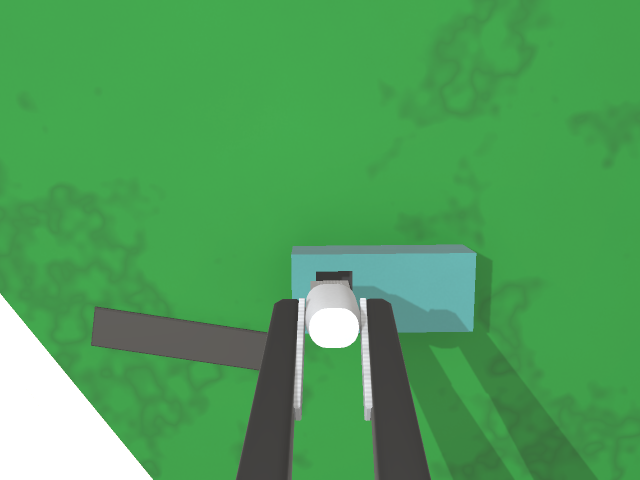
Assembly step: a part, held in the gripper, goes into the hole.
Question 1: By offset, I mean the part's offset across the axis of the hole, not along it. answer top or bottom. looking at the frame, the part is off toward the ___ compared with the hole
top

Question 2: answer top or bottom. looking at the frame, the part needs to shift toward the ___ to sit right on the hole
bottom

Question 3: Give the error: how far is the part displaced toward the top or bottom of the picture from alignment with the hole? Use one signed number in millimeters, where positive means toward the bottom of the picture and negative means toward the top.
-1 mm

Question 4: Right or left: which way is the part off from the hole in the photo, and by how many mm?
Left, 2 mm

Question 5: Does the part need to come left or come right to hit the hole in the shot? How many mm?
Right, 2 mm
